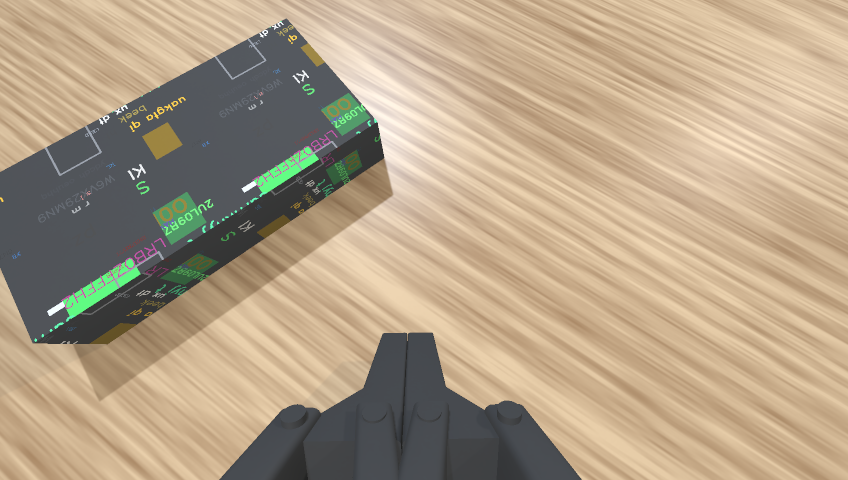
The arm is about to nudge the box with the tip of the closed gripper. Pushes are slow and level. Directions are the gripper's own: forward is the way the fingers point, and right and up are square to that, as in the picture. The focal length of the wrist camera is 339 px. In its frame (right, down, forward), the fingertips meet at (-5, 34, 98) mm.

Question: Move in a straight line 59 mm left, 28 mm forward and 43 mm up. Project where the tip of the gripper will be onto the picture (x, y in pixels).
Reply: (229, 197)

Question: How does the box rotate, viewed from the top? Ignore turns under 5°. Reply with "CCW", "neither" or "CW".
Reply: neither
